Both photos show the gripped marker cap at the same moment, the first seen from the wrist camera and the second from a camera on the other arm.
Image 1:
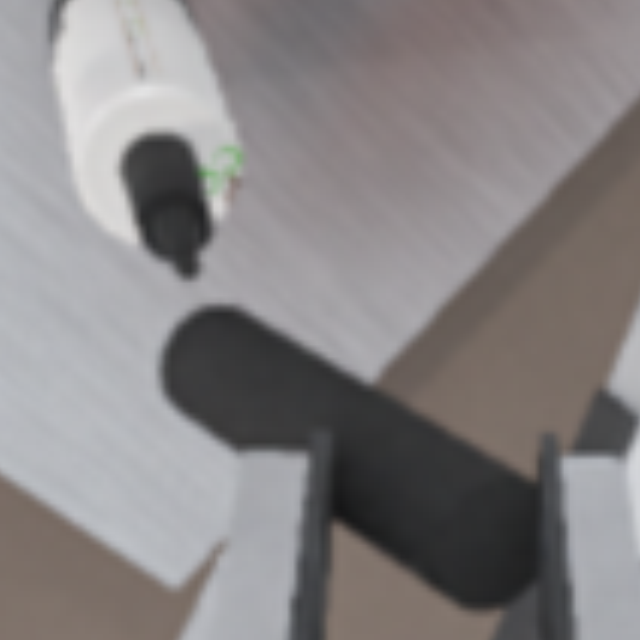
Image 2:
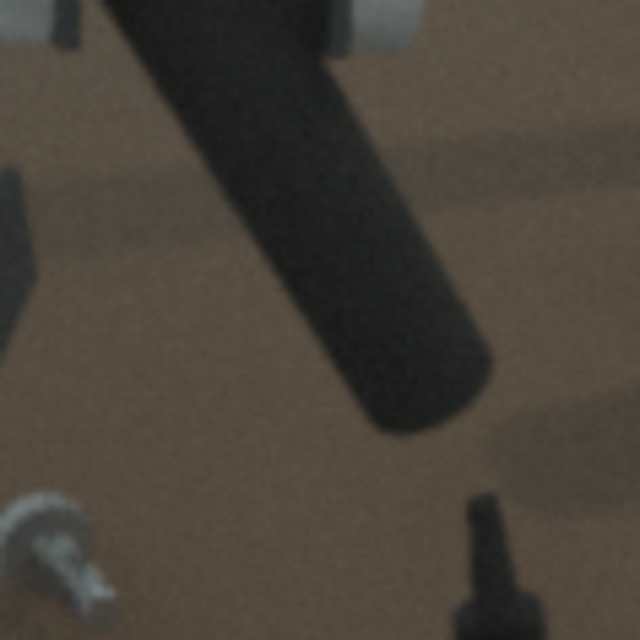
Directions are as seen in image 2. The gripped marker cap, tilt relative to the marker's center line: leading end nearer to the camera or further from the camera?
further

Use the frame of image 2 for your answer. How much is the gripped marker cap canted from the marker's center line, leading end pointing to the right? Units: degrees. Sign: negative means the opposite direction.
19

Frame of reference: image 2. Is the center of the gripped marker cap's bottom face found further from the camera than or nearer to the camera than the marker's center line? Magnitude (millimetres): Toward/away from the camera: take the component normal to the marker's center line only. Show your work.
Image 2: leading end at (432, 389), marker at (482, 500)
Image 1: leading end at (212, 361), marker at (187, 268)
Let g be the gap along the axis, d the offset away from image 2's camera, and s the offset to the right in image 2
s ≈ -2.4 mm
In image 2 it looks 8.3 mm out along the axis: 0.89 g + 0.46 d = 8.3
In image 1 it looks 7.7 mm out along the axis: 0.4 g + 0.81 d - 0.43 s = 7.7
Solving: g = 6.8 mm, d = 4.9 mm
Answer: further, 4.9 mm

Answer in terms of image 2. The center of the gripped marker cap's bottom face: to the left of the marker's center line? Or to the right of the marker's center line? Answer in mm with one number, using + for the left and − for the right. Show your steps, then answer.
Leading end at (432, 389), marker at (482, 500)
Gap along the axis ≈ 6.9 mm
Pushed straight on, it lands at (444, 475)
Its miss has a component of 34.1 px to the left
Scale that way ≈ 14.1 px/mm
Offset = 34.1 / 14.1 = 2.4 mm
Answer: 2.4
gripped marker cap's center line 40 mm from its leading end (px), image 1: (487, 538)
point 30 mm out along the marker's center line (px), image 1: (234, 434)
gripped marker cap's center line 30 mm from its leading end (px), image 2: (221, 39)
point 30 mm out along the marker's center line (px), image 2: (426, 87)
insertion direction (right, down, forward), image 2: [0.08, 0.91, 0.40]
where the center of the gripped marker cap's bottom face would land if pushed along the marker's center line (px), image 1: (202, 326)
